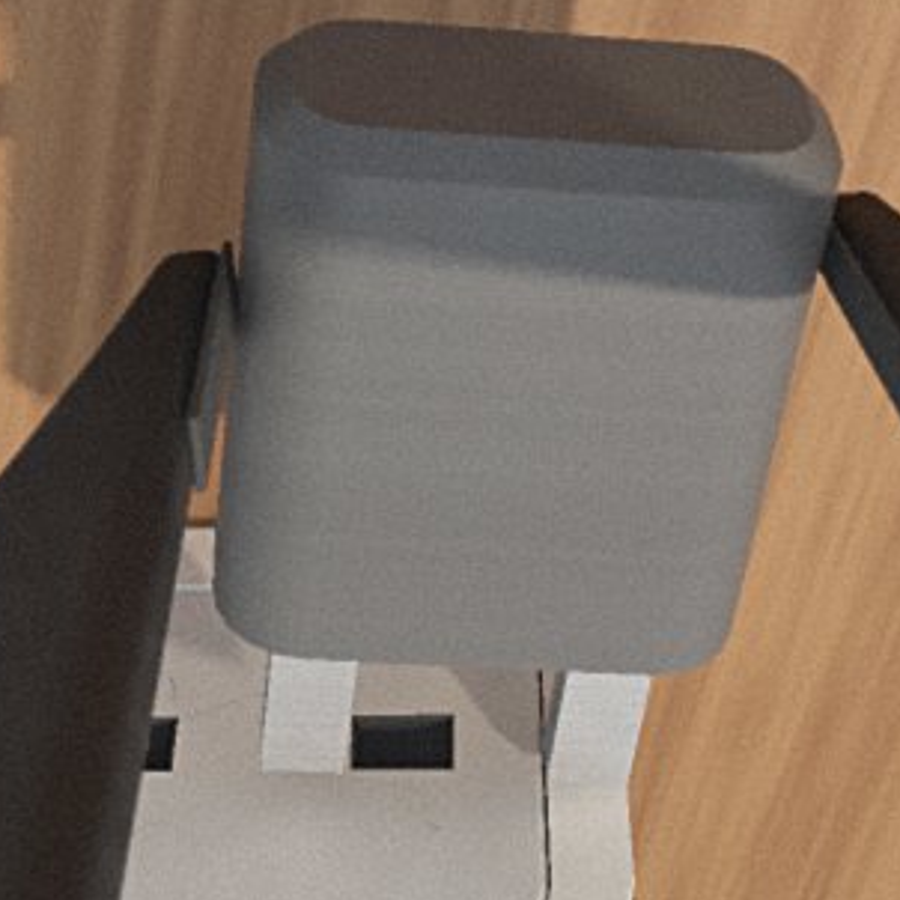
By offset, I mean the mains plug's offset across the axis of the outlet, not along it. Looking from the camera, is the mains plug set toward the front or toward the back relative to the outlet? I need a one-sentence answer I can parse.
It is set toward the front.

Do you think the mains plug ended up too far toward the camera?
Yes

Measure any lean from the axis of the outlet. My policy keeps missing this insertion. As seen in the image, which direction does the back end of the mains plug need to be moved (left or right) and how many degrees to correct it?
Left, 7 degrees

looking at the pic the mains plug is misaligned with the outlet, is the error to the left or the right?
to the right

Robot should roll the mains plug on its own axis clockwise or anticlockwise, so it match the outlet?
clockwise

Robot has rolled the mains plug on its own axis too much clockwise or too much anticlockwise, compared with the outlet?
anticlockwise
